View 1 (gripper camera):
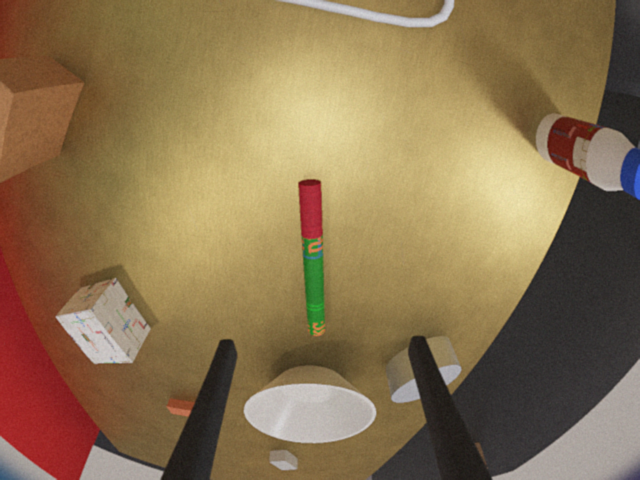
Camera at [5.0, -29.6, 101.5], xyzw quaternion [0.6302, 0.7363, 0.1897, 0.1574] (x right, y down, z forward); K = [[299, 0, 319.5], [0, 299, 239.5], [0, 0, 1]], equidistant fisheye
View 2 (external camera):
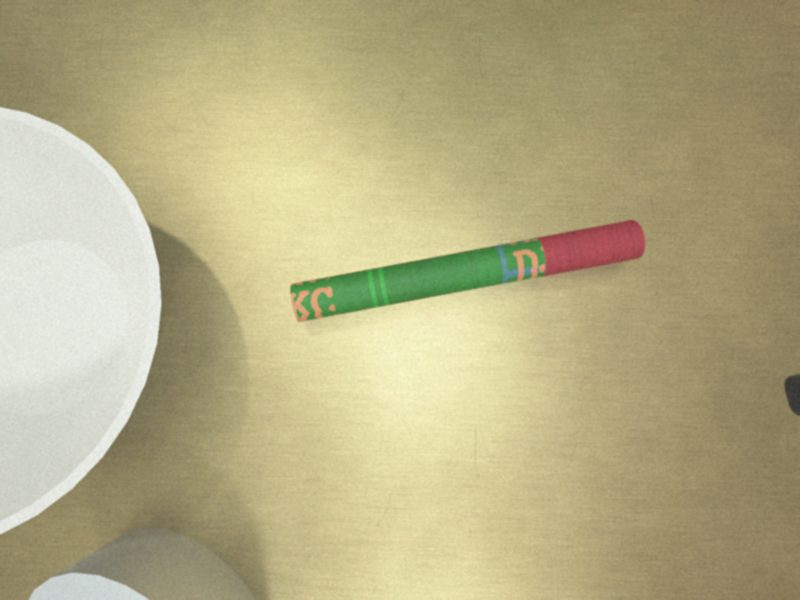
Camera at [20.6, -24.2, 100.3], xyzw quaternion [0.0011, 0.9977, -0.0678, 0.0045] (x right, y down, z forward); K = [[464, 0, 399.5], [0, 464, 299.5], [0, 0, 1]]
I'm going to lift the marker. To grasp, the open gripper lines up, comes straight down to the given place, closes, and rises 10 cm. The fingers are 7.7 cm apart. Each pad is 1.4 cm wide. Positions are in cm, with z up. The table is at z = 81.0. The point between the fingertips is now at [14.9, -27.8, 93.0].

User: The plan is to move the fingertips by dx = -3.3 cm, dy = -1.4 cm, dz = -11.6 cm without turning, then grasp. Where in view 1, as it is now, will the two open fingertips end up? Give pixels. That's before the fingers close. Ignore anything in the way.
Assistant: [255, 186] and [363, 184]

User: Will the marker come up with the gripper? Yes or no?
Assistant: Yes

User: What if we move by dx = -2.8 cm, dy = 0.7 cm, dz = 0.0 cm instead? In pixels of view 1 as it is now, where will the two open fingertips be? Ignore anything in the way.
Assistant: [252, 304] and [447, 298]

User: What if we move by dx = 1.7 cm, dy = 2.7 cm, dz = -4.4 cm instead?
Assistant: [296, 316] and [422, 311]

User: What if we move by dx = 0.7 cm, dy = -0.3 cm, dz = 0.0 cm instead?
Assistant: [230, 355] and [399, 353]

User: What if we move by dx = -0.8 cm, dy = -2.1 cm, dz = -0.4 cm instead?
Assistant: [191, 321] and [368, 322]
